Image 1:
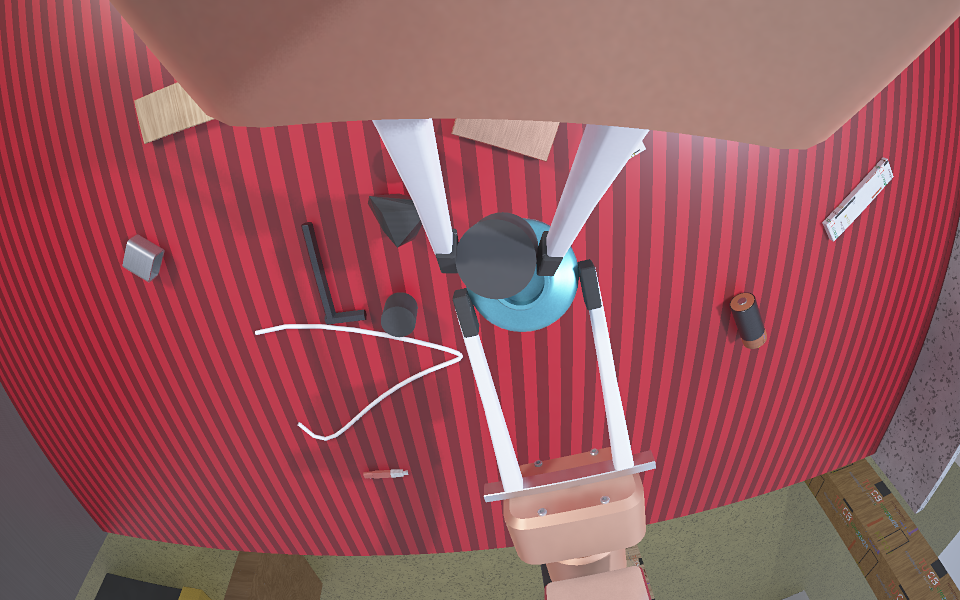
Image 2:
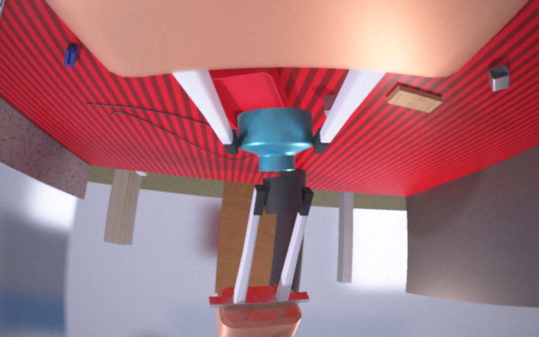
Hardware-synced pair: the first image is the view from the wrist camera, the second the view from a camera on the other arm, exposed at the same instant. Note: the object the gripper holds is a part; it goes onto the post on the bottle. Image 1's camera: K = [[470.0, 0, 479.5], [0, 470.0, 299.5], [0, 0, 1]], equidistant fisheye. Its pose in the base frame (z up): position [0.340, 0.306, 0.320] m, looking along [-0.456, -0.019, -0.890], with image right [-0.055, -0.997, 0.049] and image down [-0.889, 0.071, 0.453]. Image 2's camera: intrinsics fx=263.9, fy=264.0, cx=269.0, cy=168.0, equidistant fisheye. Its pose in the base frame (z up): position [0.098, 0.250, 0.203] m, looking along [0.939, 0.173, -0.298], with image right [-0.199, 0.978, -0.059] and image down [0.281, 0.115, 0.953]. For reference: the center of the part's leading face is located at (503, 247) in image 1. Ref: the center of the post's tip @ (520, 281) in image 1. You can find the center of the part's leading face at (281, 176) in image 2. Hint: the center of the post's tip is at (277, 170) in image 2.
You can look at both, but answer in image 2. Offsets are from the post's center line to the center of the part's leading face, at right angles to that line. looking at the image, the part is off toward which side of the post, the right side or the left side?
the right side
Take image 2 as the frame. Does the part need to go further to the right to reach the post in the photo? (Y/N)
N
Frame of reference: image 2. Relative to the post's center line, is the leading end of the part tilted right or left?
left
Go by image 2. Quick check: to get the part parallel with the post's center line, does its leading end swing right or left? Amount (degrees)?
right, 3 deg
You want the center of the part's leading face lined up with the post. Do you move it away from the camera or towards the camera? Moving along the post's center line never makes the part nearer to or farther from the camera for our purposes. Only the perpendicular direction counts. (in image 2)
towards
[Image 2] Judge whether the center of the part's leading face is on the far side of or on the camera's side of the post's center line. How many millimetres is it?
far side, 15.2 mm
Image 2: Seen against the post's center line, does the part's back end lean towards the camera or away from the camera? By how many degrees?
towards, 5 deg
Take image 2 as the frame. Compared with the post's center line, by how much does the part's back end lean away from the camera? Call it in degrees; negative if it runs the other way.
-5
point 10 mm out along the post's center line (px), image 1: (519, 285)
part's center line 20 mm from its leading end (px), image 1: (497, 257)
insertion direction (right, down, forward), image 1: [0.12, -0.18, 0.98]
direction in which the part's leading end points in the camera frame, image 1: [0.15, -0.28, 0.95]
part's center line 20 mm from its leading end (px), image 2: (283, 204)
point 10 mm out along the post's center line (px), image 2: (277, 185)
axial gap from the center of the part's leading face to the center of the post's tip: 5.2 mm
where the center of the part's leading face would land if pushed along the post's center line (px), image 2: (280, 169)
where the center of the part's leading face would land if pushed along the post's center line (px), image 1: (503, 246)
